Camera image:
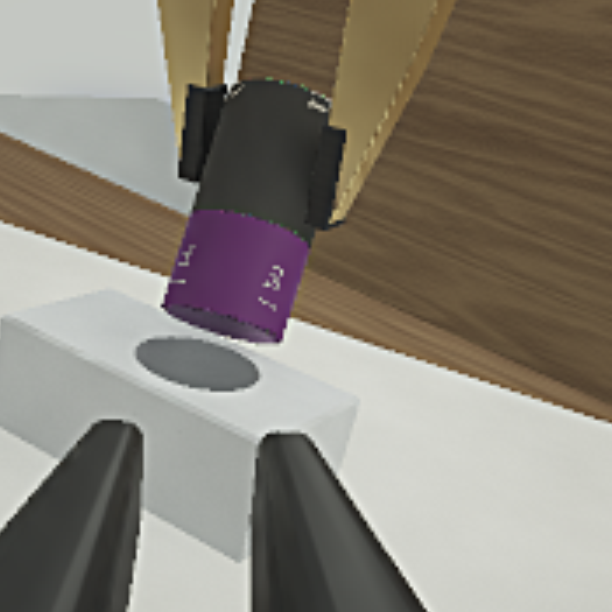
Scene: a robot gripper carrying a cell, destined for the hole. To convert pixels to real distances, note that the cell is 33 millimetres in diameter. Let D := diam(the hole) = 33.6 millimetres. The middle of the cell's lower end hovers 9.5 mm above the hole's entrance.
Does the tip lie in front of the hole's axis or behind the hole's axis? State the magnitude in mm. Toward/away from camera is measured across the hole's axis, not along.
Can't tell exactly from this view: probably between 4.0 mm in front and 7.0 mm behind. I'd look again from closer, or from another side.
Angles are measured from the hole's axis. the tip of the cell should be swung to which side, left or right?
right
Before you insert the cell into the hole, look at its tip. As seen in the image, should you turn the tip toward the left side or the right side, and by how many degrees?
The right side, 5 degrees
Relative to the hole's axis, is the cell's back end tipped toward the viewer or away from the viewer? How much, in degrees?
30° away
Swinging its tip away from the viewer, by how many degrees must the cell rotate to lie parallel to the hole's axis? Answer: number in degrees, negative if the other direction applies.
30
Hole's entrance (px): (197, 362)
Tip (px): (220, 325)
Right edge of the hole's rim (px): (260, 376)
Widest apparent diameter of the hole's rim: 128 px
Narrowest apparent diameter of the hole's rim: 49 px
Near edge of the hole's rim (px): (191, 387)
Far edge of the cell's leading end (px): (215, 334)
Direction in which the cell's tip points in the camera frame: [-0.30, 0.95, -0.05]
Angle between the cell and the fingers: 38°
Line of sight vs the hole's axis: 68°
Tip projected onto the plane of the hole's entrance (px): (213, 358)
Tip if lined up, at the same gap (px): (204, 329)
